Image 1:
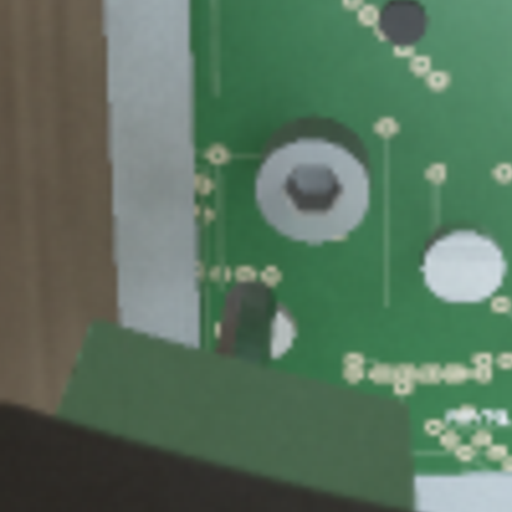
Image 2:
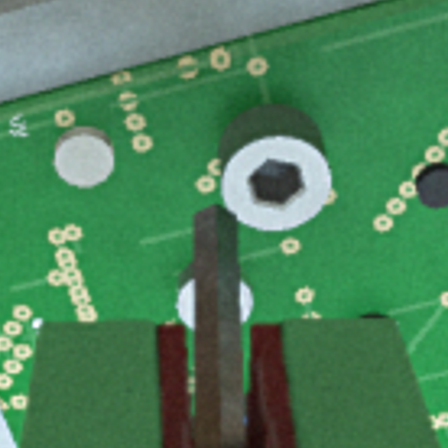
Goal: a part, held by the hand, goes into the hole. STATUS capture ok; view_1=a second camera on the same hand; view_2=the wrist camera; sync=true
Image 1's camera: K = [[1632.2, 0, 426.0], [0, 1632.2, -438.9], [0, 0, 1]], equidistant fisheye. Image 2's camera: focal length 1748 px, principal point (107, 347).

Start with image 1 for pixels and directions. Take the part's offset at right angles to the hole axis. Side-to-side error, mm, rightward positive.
-4 mm

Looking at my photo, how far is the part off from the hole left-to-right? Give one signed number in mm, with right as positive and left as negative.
-4 mm

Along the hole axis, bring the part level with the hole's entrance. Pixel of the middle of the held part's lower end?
(261, 243)

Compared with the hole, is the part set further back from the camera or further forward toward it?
Further back

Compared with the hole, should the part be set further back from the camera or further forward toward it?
Further forward

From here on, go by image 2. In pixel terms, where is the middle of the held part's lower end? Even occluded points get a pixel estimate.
(215, 222)

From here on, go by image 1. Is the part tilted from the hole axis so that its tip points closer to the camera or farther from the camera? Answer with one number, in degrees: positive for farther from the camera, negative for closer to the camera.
-3

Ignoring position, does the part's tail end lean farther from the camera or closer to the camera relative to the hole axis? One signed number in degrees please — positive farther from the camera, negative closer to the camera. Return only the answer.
3

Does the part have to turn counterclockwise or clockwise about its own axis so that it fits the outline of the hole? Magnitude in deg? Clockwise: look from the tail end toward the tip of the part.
16 degrees counterclockwise

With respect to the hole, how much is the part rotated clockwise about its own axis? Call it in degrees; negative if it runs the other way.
16

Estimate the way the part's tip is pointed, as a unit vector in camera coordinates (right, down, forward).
[-0.02, -0.07, 1.00]

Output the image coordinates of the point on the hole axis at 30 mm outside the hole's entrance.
(294, 352)

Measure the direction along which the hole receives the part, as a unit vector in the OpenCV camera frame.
[-0.02, -0.02, 1.00]

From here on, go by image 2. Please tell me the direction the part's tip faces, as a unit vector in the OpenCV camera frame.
[0.04, -0.61, 0.79]

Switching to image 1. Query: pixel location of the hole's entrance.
(312, 192)

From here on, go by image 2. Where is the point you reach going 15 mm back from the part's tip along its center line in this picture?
(217, 327)

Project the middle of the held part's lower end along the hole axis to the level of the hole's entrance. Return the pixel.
(208, 157)

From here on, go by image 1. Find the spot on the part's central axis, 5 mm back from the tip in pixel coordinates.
(247, 327)

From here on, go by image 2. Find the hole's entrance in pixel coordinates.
(276, 184)

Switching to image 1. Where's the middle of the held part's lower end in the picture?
(252, 298)

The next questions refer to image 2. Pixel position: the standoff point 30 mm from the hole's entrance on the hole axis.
(308, 384)

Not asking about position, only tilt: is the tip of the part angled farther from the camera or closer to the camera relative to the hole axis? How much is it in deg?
0 degrees

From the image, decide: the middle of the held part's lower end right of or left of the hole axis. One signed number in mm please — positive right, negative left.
-6

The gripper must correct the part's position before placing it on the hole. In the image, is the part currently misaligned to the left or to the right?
To the left

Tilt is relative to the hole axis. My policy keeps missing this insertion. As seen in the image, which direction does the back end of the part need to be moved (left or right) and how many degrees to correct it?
Right, 3 degrees

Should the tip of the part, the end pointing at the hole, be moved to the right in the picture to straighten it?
No
